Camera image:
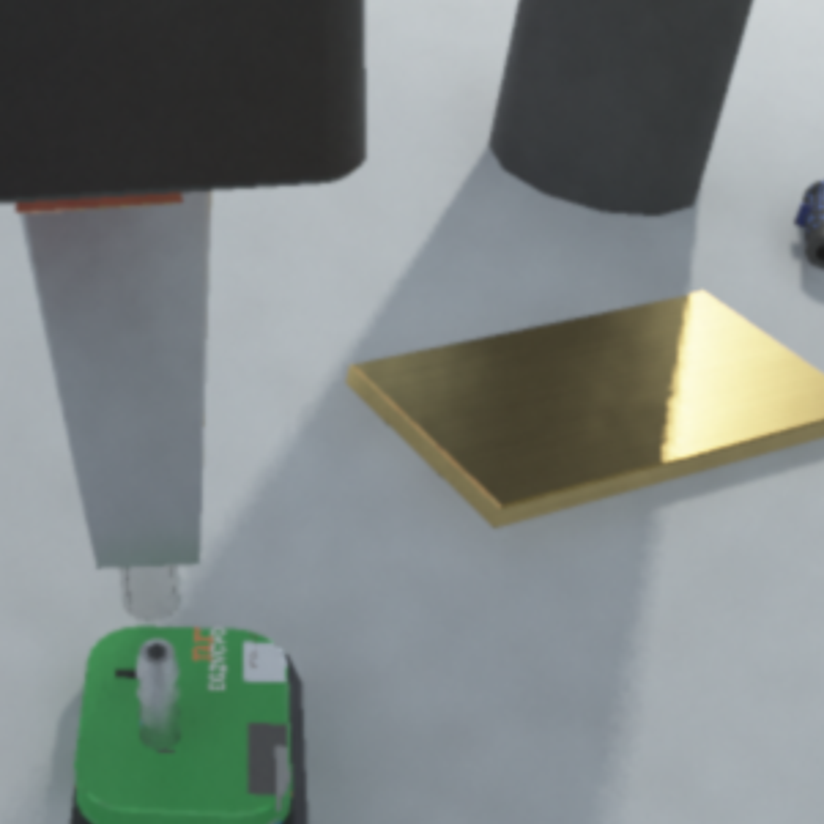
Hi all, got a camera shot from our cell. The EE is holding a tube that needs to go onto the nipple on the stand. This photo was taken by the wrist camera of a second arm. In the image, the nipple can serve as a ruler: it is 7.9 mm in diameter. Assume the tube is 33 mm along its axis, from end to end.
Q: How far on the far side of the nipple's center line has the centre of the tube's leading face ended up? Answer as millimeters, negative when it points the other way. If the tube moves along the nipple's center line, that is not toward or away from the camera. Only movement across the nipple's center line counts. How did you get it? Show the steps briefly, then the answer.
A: Leading end at x=151, y=602, nipple at x=156, y=651
Gap along the axis ≈ 8.4 mm
Pushed straight on, it lands at x=152, y=637
Its miss has a component of 14.3 px further from the camera
Scale that way ≈ 3.93 px/mm
Offset = 14.3 / 3.93 = 3.6 mm
=> 3.6
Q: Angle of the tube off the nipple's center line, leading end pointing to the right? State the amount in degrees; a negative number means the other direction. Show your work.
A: Leading end at x=151, y=602
10 mm back along its center line: x=147, y=558
If it were straight, that would be at x=149, y=558
The difference has a component of 1.8 px to the left
At about 5.59 px/mm, that's 1.8 / 5.59 = 0.3 mm
Its rear end leans asin(0.3 / 10) = 2° that way, so its leading end points to the right
=> 2
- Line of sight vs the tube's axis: 49°
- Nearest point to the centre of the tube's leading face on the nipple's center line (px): x=155, y=616
